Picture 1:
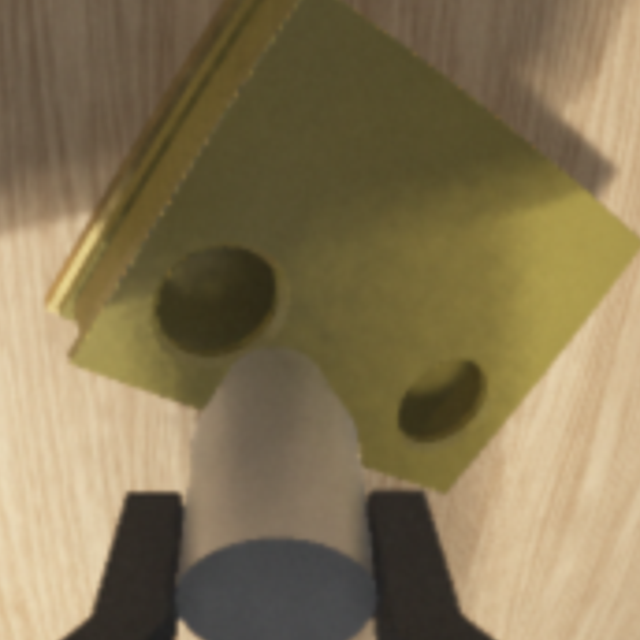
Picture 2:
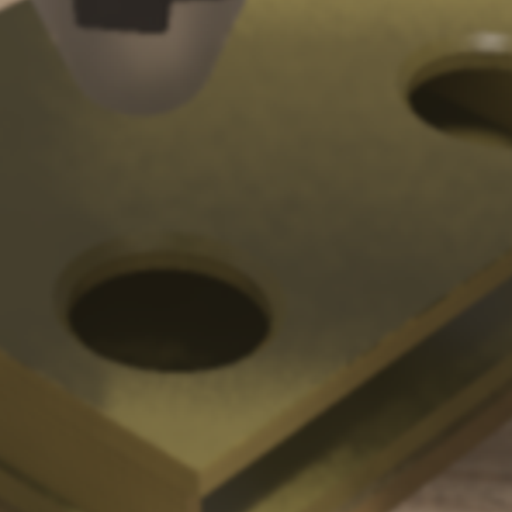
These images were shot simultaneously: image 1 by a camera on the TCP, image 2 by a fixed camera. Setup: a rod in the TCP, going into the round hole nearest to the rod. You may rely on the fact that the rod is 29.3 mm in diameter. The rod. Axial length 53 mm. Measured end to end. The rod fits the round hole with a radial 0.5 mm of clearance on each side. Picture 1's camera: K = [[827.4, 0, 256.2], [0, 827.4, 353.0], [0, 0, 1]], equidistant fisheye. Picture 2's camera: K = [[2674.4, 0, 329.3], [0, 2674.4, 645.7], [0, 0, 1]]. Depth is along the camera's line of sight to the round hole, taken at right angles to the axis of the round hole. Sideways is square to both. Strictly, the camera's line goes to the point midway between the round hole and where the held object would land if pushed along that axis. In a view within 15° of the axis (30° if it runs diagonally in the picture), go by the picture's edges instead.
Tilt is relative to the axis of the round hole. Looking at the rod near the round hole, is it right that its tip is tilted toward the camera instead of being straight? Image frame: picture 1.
No
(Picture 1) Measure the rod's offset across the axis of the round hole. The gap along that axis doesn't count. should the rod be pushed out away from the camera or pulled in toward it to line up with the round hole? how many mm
pushed out away from the camera, 5.0 mm
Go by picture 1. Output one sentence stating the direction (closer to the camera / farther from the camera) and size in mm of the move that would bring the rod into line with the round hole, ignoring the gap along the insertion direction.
Move it 5.0 mm farther from the camera.
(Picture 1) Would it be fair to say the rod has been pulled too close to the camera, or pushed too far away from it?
pulled
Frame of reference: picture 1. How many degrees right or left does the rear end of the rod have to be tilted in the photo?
16.6° right.
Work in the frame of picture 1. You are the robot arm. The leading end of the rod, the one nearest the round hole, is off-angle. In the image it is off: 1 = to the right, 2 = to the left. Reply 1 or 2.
1
